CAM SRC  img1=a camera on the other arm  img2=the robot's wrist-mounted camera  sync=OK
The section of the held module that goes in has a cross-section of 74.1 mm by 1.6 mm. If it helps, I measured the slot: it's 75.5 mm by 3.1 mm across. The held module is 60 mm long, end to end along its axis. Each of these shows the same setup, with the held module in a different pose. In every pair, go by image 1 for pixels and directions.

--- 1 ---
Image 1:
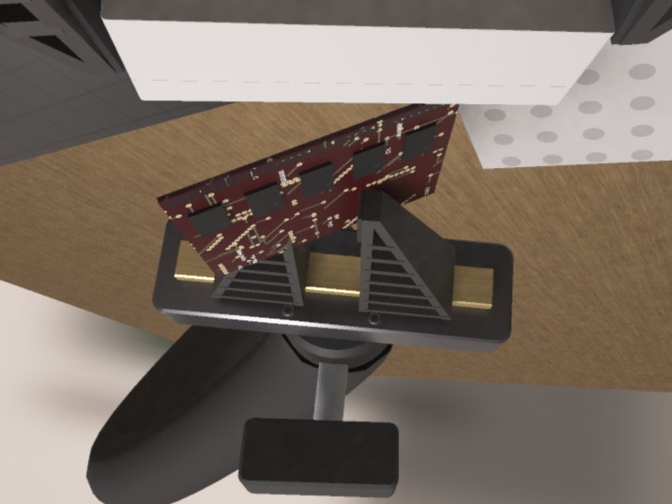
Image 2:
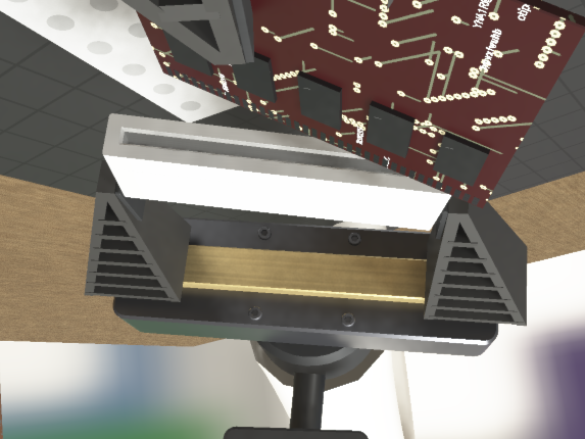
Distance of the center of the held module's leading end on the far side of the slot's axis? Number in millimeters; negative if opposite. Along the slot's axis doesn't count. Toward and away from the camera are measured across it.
-6

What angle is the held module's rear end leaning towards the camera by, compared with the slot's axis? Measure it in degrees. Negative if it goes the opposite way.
1
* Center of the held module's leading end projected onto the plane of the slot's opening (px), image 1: (316, 98)

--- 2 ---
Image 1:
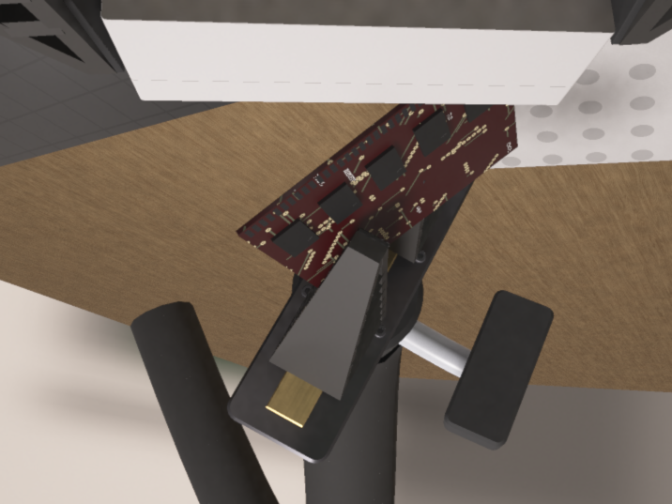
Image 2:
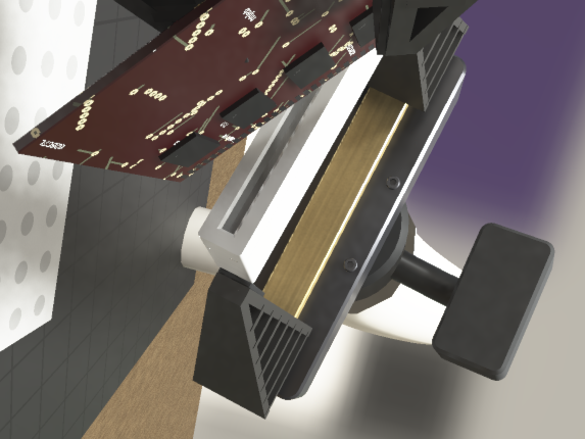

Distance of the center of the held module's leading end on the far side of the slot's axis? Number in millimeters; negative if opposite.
-4
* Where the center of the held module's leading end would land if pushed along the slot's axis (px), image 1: (375, 100)
